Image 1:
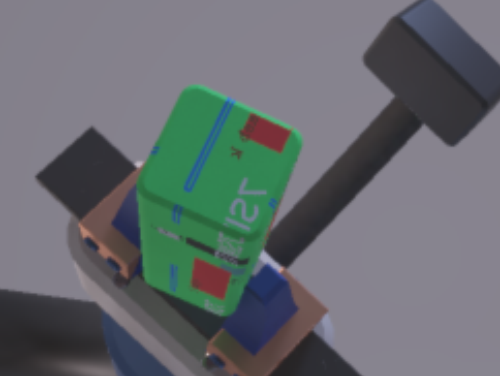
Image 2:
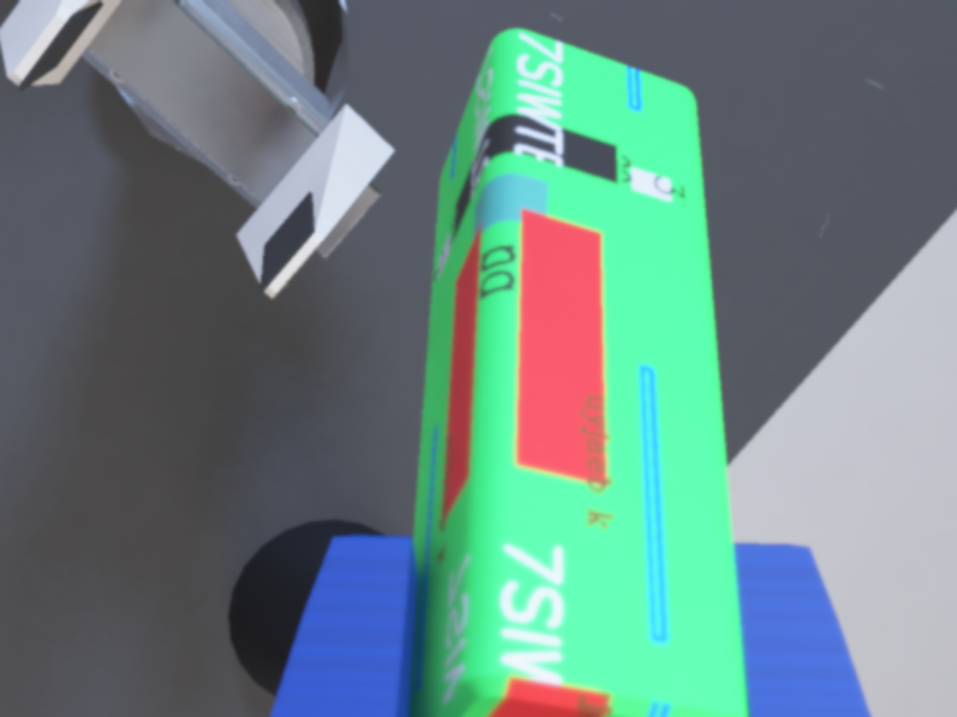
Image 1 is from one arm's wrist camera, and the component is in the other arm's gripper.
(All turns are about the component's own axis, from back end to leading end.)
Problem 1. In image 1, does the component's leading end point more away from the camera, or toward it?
Toward
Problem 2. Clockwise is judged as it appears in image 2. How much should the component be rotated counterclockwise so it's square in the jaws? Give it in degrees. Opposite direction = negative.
20
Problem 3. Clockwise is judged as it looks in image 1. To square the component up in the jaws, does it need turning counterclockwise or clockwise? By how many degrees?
Clockwise, 20 deg
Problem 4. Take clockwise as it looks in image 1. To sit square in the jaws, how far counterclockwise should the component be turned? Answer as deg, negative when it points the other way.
-20
